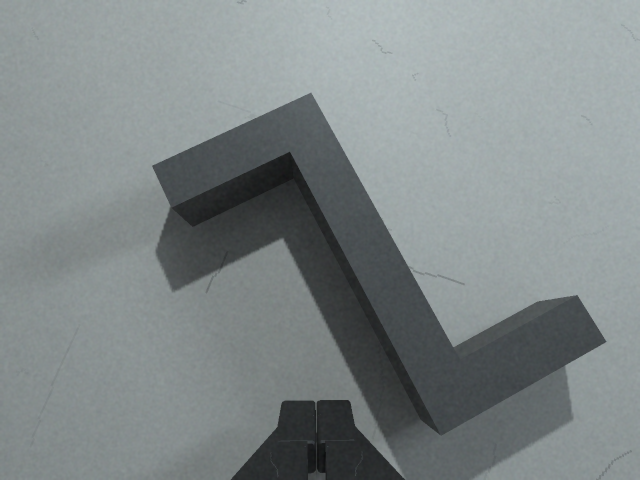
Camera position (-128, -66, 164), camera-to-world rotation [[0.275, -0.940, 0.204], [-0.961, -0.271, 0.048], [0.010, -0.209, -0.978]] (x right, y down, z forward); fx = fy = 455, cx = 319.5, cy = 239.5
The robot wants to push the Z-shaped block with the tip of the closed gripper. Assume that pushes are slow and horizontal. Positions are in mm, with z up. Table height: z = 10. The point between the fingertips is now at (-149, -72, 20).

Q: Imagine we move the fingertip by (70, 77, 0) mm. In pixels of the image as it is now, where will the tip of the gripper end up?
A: (155, 138)

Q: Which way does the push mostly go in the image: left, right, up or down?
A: up

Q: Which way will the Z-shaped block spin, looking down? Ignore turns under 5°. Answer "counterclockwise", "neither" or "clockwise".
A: clockwise
